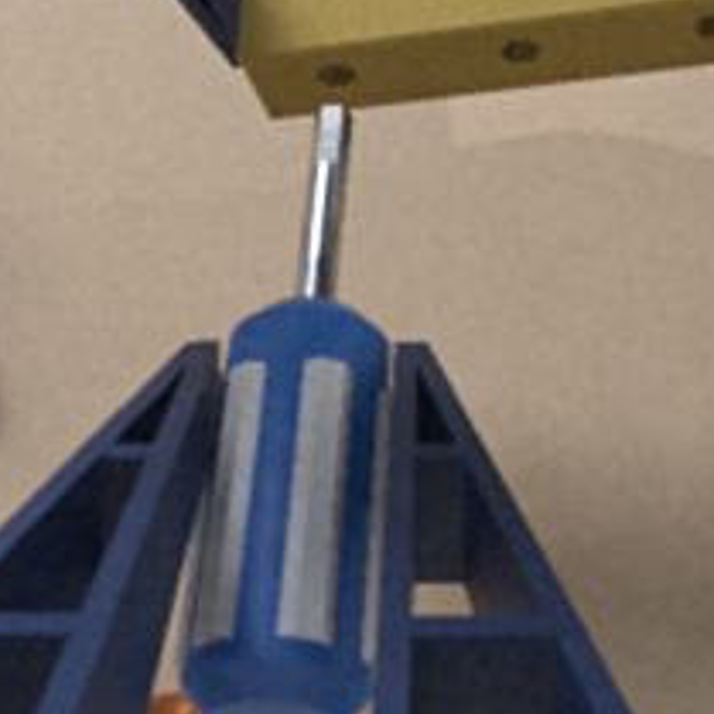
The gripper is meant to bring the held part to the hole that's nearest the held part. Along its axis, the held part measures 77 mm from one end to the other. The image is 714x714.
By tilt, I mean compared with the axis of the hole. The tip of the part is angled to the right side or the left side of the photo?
It is angled to the right side.
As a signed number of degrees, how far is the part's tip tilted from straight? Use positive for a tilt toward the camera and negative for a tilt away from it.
-5°
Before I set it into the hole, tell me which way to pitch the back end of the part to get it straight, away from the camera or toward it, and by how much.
Away from the camera by 5°
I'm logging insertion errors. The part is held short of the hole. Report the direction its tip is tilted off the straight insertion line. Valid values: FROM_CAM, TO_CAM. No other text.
FROM_CAM
